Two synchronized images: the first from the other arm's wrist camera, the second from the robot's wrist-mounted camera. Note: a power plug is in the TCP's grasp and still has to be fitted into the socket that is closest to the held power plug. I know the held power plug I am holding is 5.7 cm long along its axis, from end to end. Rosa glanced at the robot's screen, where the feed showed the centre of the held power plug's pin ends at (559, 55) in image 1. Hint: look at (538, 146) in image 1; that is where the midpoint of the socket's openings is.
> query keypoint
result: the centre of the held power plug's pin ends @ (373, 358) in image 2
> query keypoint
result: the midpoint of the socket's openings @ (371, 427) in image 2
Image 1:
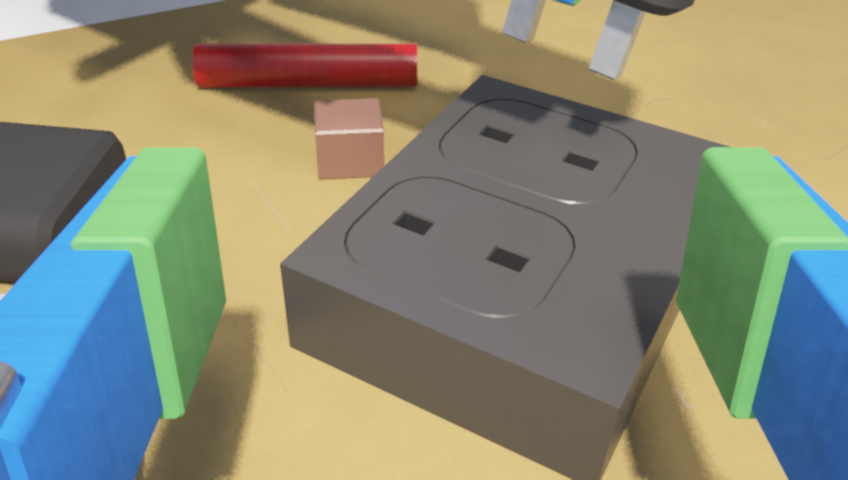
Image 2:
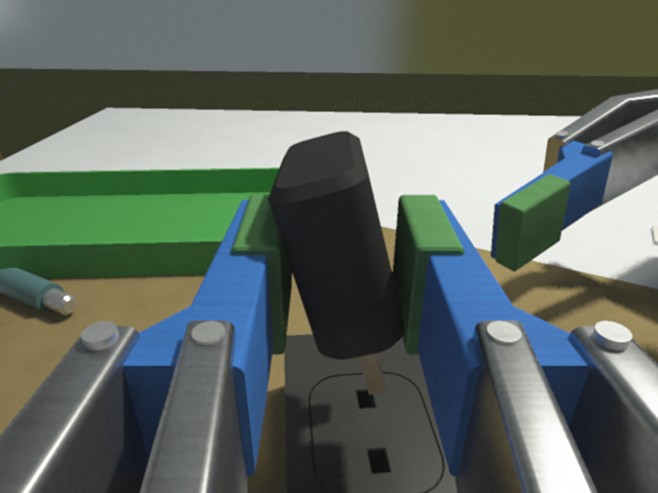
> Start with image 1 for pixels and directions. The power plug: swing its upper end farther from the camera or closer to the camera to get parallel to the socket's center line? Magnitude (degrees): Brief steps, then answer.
Tip at (559, 55)
10 mm back along its center line: (574, 11)
If it were straight, that would be at (566, 12)
The difference has a component of 4.0 px farther from the camera
At about 1.98 px/mm, that's 4.0 / 1.98 = 2.0 mm
Its upper end leans asin(2.0 / 10) = 12° that way, so its tip points closer to the camera
Answer: Closer, 12 degrees
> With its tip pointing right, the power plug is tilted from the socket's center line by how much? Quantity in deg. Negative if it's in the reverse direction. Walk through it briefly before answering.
Tip at (559, 55)
10 mm back along its center line: (574, 11)
If it were straight, that would be at (566, 12)
The difference has a component of 8.5 px right
At about 4.73 px/mm, that's 8.5 / 4.73 = 1.8 mm
Its upper end leans asin(1.8 / 10) = 10° that way, so its tip points left
Answer: -10
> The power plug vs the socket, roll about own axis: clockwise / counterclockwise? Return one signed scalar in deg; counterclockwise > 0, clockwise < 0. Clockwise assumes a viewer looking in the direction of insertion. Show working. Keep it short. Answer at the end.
Across its tip, its midline runs from (505, 33) to (617, 79)
Matched to the socket, that would run from (503, 33) to (619, 78)
So it's rolled about 5° clockwise
Answer: -5
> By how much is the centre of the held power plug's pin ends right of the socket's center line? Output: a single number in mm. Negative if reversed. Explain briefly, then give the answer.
Tip at (559, 55), socket at (538, 146)
Gap along the axis ≈ 24.5 mm
Pushed straight in, it lands at (546, 148)
Its miss has a component of 8.4 px right
Scale that way ≈ 4.19 px/mm
Offset = 8.4 / 4.19 = 2.0 mm
Answer: 2.0
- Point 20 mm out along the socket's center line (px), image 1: (548, 72)
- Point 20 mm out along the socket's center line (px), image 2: (375, 375)
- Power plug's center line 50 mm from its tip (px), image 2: (324, 183)
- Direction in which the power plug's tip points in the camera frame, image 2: [0.26, 0.88, 0.40]
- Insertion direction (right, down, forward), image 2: [0.00, 0.87, 0.49]
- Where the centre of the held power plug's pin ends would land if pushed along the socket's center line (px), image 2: (369, 421)
